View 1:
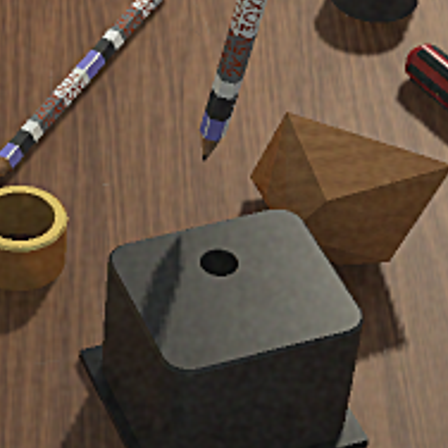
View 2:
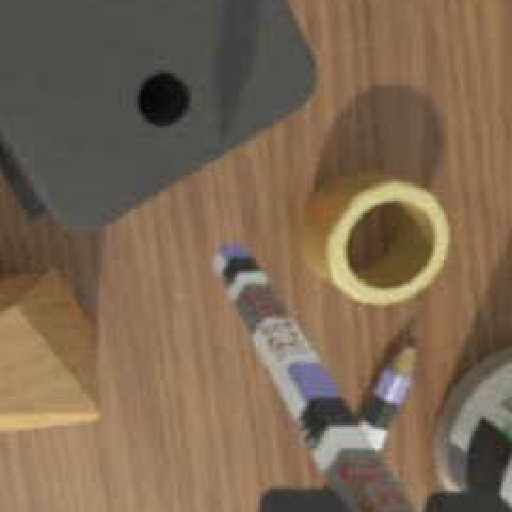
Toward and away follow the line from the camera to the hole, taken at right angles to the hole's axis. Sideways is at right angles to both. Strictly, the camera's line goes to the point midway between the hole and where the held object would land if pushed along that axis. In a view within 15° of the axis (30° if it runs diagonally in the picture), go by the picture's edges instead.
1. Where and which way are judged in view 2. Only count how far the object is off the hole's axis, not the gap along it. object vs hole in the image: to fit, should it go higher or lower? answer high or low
high
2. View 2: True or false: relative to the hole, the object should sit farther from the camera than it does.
False
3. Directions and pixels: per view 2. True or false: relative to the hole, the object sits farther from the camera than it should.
True
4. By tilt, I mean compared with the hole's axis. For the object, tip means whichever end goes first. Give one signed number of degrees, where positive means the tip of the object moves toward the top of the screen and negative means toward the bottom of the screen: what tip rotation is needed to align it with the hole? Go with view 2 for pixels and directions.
-7
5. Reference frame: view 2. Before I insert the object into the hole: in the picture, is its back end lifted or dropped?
Dropped
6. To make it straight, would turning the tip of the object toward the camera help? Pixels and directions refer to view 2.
Yes
